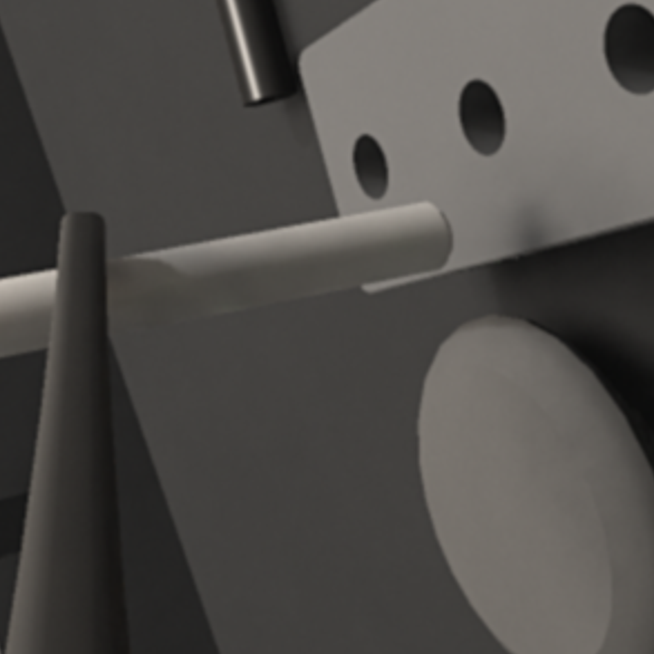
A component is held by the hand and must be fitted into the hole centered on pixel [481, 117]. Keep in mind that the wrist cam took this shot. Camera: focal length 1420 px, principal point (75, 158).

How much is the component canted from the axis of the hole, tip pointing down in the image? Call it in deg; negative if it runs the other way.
2.1

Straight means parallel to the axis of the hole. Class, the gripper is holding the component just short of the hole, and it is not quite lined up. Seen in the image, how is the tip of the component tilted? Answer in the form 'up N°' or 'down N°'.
down 2.1°

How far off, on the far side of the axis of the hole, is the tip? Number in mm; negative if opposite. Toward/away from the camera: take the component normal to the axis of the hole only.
-4.8

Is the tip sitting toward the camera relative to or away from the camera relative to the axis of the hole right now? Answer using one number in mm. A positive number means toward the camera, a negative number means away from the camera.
4.8

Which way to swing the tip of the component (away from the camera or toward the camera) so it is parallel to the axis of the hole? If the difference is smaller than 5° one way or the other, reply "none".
none

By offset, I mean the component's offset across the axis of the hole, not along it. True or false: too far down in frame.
True

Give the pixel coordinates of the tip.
(440, 234)

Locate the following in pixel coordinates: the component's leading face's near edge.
(452, 232)

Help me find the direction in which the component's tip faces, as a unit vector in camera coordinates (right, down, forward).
[0.95, -0.15, 0.28]

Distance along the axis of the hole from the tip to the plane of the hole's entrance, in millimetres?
12.2 mm
